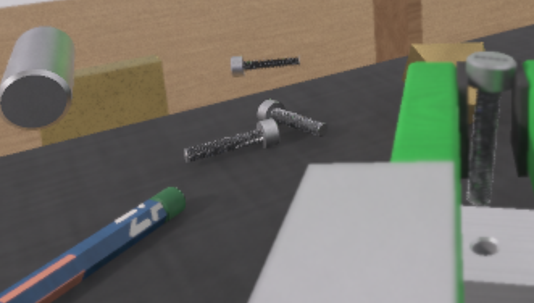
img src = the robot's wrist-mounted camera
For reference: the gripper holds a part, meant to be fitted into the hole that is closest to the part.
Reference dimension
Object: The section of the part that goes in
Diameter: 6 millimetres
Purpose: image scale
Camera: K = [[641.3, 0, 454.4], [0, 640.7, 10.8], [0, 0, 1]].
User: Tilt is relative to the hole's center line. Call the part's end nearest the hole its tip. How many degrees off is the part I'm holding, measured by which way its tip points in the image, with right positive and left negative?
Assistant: -5°
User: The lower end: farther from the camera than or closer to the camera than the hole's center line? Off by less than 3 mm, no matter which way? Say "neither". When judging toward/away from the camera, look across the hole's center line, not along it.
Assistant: neither
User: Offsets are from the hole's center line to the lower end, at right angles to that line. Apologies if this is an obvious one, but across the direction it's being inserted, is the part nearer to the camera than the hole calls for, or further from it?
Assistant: nearer
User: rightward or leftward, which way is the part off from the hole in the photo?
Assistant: leftward
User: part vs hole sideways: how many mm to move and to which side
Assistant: 1.6 mm, right
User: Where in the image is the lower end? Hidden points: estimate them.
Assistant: (478, 199)
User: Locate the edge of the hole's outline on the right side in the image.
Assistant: (498, 246)
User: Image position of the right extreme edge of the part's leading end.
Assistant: (490, 200)
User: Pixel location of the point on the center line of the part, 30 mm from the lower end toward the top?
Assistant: (489, 84)
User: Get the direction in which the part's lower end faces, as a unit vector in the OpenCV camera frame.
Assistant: [-0.07, 0.97, 0.25]
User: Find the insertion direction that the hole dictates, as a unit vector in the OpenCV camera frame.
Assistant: [0.02, 0.97, 0.25]
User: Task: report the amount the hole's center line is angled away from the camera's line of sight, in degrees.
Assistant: 55°
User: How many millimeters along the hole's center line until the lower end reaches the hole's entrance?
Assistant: 14.4 mm
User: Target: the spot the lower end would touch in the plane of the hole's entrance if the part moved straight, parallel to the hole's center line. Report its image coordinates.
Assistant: (479, 250)
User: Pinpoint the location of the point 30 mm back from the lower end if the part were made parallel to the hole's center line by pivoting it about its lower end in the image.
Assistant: (477, 84)
